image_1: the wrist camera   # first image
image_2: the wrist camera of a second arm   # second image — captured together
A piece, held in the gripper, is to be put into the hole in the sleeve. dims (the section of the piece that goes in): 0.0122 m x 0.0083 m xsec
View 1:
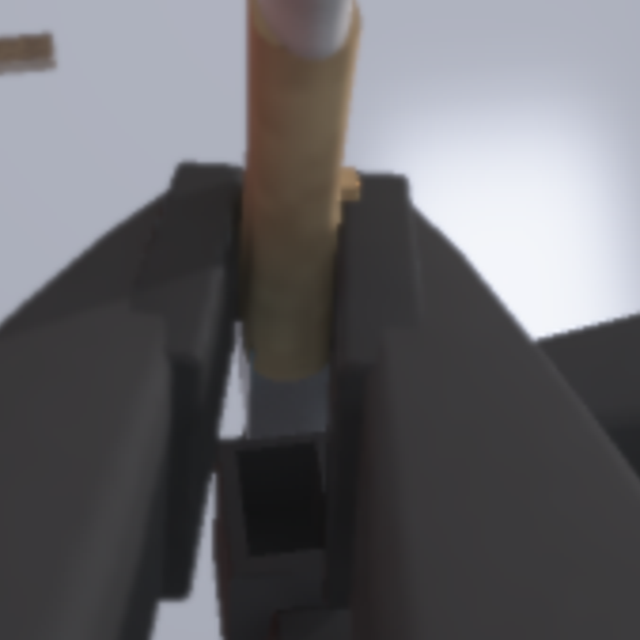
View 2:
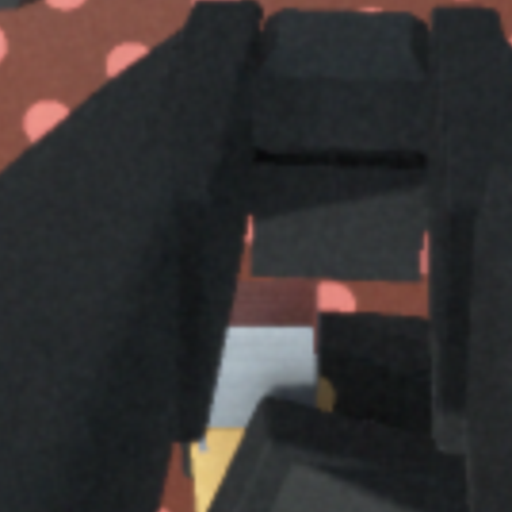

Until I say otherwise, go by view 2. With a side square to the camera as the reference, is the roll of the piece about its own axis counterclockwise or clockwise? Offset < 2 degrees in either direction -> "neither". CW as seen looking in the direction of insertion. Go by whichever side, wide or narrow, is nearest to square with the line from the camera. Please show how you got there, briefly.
Across its tip, its midline runs from [202, 303] to [313, 302]
Square to the camera, that would run from [201, 306] to [313, 299]
So it's rolled about 6° counterclockwise
=> counterclockwise

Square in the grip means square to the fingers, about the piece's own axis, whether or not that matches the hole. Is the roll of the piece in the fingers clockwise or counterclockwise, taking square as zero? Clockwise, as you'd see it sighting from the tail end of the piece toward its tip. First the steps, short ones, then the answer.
Across its tip, its midline runs from [202, 303] to [313, 302]
Square in the fingers, that would run from [201, 309] to [312, 296]
So it's rolled about 11° counterclockwise
=> counterclockwise

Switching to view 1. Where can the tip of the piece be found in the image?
[279, 389]

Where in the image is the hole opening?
[283, 497]

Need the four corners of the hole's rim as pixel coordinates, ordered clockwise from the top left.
[235, 450], [315, 441], [334, 546], [248, 557]

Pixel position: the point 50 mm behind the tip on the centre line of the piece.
[300, 24]

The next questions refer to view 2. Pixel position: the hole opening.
[338, 244]

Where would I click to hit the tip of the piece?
[257, 302]

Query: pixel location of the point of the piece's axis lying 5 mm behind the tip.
[258, 344]

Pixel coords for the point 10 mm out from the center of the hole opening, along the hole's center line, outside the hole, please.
[336, 329]

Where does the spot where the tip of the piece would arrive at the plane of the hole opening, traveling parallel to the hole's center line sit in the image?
[258, 244]

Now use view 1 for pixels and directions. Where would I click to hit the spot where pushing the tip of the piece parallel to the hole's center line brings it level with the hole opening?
[276, 430]
